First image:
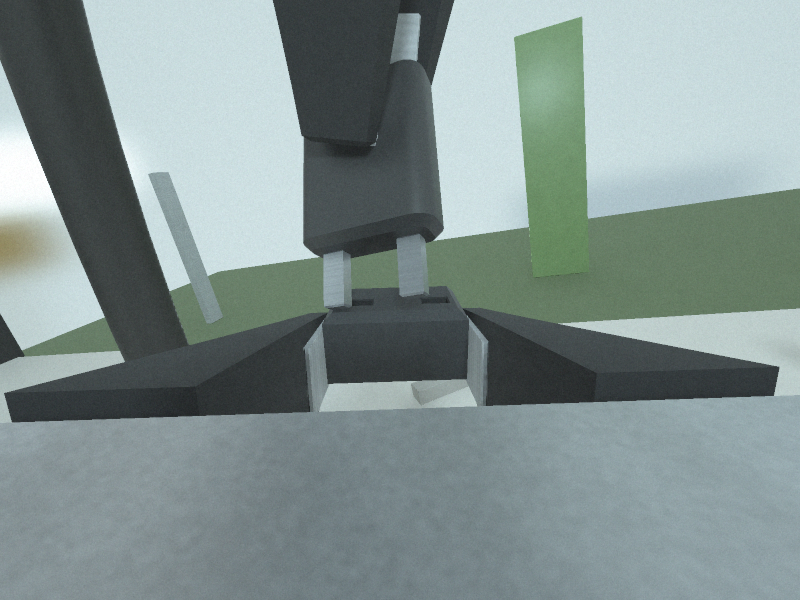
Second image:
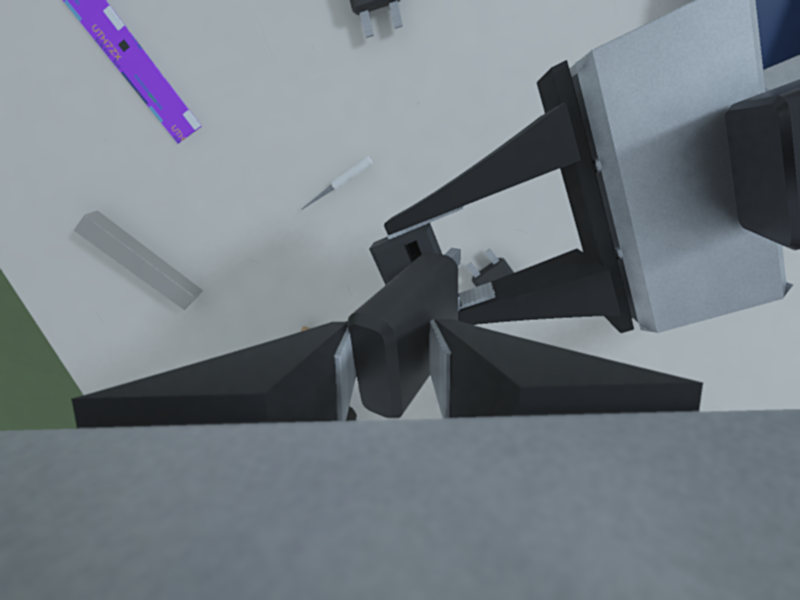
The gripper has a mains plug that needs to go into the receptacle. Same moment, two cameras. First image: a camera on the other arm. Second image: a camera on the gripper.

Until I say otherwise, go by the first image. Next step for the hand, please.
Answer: Swing the mains plug's tail end 30° nearer to the camera, pivoting on its leading end. Roll it 23° anticlockwise, as seen from its tail end. Move the mains plug 6 mm to the right and 12 mm further from the camera. Then guide it straight in.
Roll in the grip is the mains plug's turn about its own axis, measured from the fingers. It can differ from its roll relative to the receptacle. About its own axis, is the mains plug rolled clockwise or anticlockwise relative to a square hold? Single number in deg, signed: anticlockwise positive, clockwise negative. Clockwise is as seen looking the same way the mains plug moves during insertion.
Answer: +4
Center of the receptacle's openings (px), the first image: (397, 301)
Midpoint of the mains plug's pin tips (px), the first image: (374, 302)
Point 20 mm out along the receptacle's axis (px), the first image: (395, 232)
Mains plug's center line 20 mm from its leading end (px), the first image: (371, 230)
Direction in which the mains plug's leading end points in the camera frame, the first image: [0.06, 0.97, -0.22]
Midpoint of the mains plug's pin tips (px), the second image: (456, 279)
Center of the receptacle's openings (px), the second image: (423, 275)
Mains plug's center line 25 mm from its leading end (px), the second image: (430, 308)
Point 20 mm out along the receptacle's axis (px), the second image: (424, 288)
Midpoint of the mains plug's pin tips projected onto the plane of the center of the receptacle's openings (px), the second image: (455, 276)
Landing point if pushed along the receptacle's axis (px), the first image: (375, 316)
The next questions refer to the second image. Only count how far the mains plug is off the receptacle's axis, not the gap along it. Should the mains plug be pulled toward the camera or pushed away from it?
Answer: pulled
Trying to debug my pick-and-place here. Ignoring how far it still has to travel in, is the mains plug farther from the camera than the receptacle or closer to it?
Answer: Farther
